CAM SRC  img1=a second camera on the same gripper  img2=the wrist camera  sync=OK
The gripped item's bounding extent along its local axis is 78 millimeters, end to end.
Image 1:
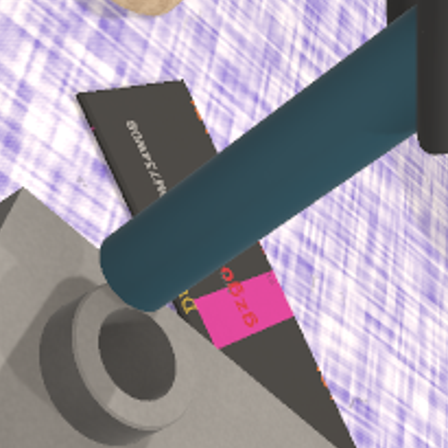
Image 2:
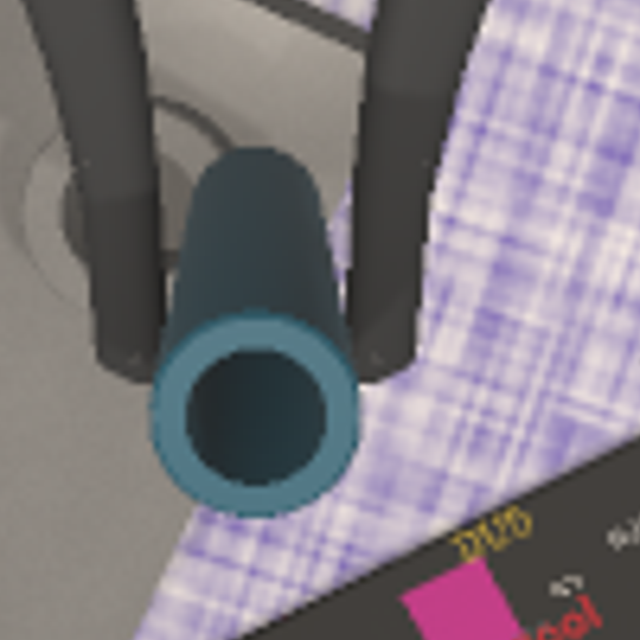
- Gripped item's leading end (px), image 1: (135, 272)
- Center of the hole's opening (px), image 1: (138, 354)
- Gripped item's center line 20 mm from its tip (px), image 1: (235, 199)
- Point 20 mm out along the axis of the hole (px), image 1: (243, 299)
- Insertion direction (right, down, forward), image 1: [-0.77, 0.36, 0.52]
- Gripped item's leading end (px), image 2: (255, 211)
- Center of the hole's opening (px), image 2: (130, 214)
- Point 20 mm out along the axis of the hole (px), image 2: (91, 251)
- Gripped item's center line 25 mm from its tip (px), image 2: (255, 257)
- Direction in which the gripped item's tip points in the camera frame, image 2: [0.00, -0.36, 0.93]
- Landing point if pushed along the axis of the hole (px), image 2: (256, 209)
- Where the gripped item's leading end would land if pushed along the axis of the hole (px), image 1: (131, 274)
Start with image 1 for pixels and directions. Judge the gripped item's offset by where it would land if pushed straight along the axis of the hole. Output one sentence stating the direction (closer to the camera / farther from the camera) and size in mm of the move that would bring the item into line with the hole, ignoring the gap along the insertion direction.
Move it 6.3 mm closer to the camera.
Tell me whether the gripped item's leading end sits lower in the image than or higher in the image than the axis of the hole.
Higher
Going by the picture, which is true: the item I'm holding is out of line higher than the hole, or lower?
higher
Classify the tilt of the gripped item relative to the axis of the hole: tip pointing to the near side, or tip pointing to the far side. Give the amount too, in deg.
3° to the near side
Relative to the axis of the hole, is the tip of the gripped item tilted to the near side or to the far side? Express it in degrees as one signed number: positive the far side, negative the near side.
-3
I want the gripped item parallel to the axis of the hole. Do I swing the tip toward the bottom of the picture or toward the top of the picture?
Up
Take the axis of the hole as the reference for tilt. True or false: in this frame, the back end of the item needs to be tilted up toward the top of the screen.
False
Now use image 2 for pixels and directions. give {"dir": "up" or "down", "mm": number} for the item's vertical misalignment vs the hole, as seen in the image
{"dir": "up", "mm": 0.6}
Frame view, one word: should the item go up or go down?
down
